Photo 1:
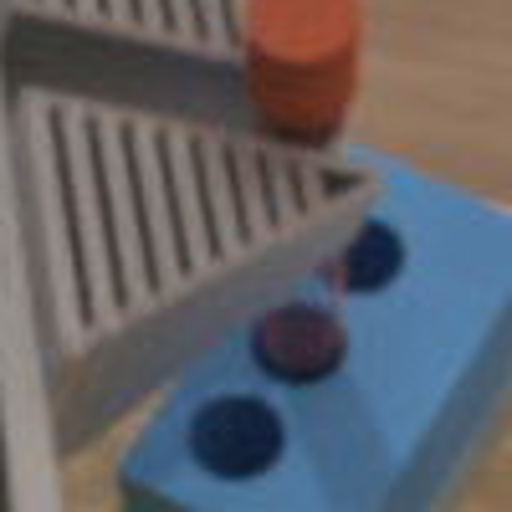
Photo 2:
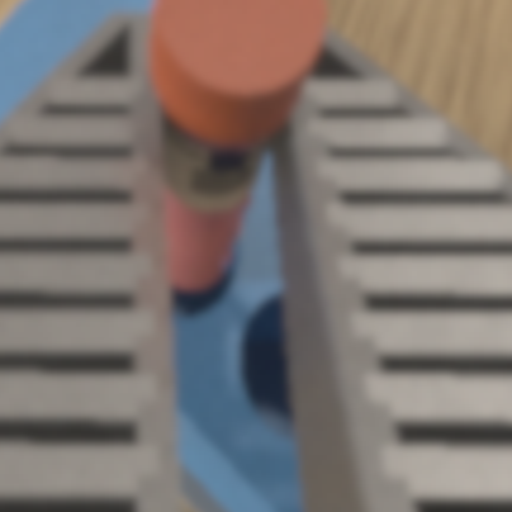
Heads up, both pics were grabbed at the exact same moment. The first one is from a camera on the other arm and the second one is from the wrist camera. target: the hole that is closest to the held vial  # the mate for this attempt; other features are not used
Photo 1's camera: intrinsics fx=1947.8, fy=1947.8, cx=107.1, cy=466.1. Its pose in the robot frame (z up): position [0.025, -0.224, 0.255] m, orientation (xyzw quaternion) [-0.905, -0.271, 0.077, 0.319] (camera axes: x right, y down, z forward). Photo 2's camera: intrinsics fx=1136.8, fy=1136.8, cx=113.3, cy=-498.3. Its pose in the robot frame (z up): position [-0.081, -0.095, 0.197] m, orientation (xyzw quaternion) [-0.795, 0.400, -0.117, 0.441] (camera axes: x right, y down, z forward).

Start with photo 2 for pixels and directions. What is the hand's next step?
It's lined up and straight, so push it straight in.
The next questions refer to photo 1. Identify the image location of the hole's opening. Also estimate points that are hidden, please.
[298, 343]
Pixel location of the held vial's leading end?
[302, 339]
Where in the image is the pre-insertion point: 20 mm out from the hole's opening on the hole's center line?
[297, 270]
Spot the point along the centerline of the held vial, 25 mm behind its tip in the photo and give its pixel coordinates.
[302, 245]
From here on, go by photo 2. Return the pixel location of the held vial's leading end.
[188, 237]
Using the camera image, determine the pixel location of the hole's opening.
[180, 246]
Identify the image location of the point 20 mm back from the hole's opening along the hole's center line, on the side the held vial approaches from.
[188, 202]
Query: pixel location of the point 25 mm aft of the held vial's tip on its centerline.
[201, 178]
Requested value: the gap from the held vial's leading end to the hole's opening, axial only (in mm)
2.4
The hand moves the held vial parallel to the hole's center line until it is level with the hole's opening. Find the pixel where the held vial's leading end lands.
[187, 242]
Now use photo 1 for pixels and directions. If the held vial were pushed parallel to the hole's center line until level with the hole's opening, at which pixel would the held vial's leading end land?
[302, 348]
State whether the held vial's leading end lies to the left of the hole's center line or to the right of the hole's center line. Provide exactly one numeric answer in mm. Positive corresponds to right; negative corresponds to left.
0.6
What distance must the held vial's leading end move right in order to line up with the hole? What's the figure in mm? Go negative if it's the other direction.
-0.6
